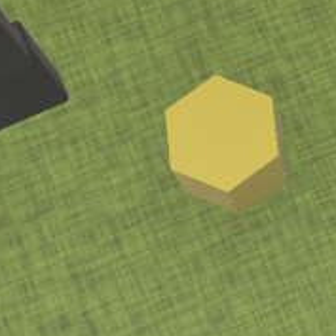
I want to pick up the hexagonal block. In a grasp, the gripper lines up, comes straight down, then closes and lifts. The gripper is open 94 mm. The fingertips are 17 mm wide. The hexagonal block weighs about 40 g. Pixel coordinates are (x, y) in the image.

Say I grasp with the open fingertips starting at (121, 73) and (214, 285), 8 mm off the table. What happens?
A finger catches its edge, and pushes it aside.
